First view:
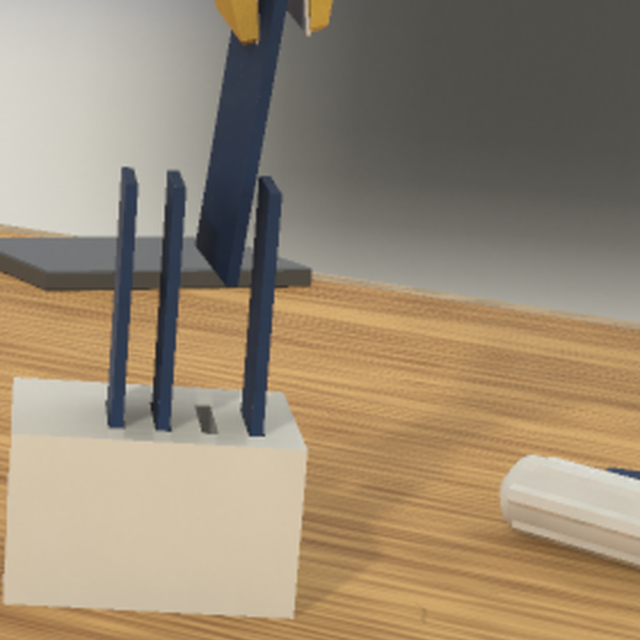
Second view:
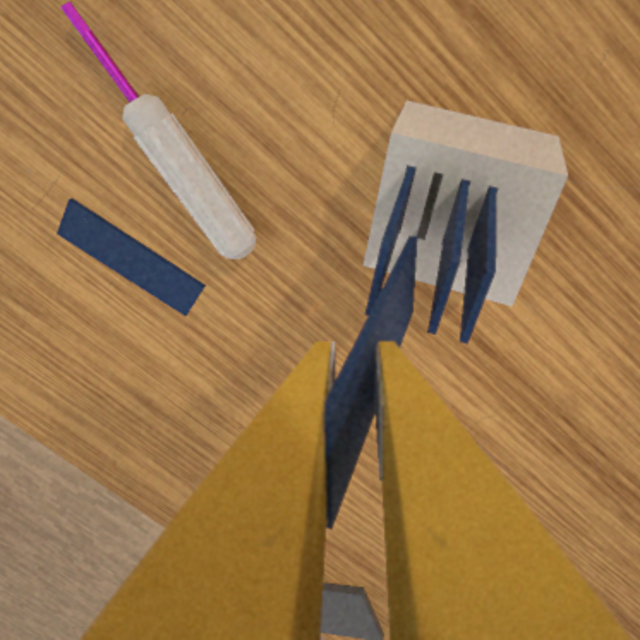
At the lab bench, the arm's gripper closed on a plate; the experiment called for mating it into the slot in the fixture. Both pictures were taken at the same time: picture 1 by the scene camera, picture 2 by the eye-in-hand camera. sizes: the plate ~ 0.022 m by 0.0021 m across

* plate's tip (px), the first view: (215, 267)
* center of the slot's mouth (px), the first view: (206, 419)
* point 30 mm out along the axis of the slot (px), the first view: (219, 242)
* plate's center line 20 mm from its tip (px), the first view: (235, 151)
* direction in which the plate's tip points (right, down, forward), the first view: [-0.16, 0.90, 0.41]
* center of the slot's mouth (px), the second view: (429, 207)
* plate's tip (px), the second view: (411, 274)
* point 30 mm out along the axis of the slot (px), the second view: (415, 265)
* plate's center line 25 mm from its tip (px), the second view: (389, 326)
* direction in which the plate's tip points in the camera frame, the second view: [0.29, -0.37, 0.88]
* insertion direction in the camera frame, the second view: [0.23, -0.50, 0.83]
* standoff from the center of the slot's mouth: 24.8 mm
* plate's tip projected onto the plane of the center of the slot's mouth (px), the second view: (423, 226)
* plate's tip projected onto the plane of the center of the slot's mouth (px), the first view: (205, 411)
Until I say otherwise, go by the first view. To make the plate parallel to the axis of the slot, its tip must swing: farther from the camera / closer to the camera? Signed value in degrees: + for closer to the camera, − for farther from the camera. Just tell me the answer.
6.9
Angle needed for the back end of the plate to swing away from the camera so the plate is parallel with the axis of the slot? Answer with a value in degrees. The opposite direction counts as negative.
6.9
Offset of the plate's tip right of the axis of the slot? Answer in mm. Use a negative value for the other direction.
-0.3
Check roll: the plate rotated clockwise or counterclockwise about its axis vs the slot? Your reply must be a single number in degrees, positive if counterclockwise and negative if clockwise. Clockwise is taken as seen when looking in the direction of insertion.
11.2
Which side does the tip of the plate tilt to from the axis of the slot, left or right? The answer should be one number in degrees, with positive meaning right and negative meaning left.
-5.5
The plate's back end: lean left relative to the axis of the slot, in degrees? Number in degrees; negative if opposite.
-5.5
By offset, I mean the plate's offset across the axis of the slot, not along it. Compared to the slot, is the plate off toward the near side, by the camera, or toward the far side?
Toward the far side, 6.8 mm.
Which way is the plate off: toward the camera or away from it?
Away from the camera, 6.8 mm.
